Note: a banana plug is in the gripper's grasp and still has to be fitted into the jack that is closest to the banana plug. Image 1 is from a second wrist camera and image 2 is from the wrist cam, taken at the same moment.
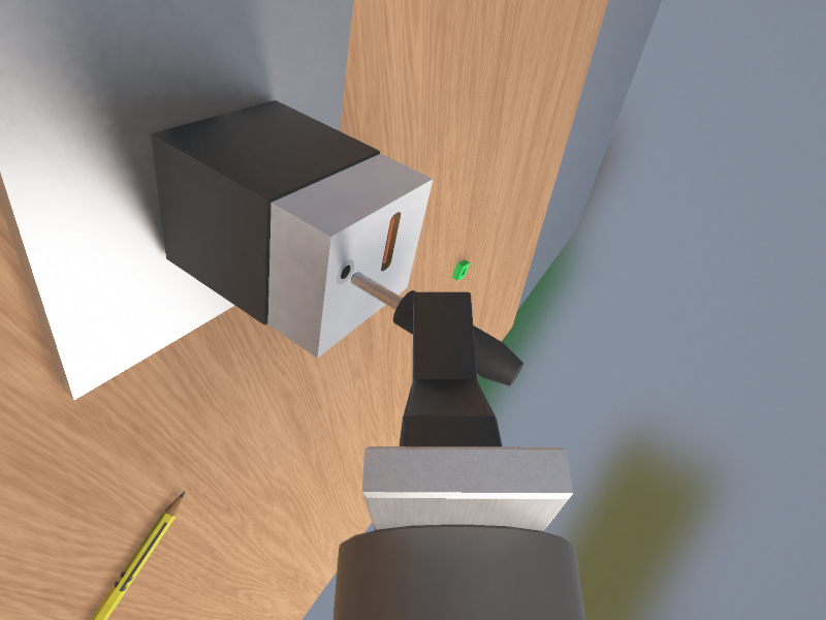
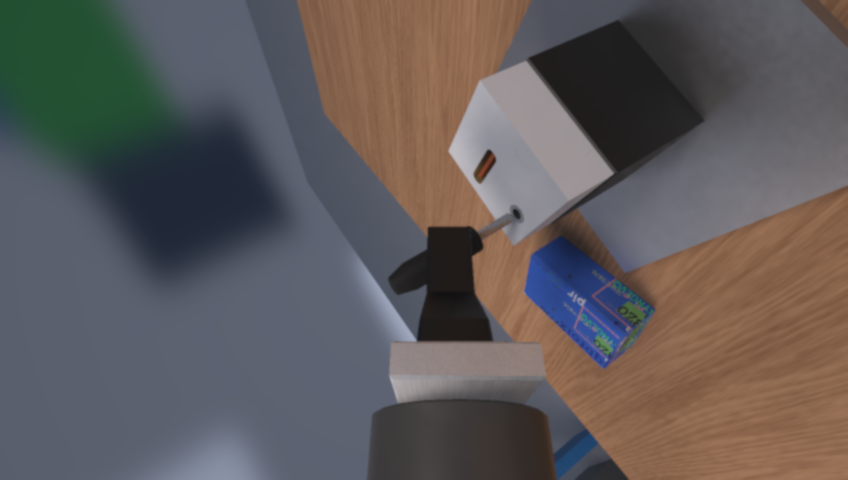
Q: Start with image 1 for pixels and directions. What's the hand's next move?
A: It's lined up and straight, so guide it straight in.
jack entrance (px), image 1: (345, 272)
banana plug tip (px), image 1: (354, 276)
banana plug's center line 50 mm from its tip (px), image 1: (504, 367)
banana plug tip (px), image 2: (510, 217)
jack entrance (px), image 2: (516, 214)
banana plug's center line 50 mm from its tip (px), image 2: (401, 281)
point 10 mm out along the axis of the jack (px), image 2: (496, 225)
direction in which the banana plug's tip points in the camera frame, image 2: [0.82, -0.46, 0.32]
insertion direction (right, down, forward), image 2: [0.83, -0.46, 0.32]
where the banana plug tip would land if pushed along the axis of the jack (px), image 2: (516, 213)
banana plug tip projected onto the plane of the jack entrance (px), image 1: (345, 272)
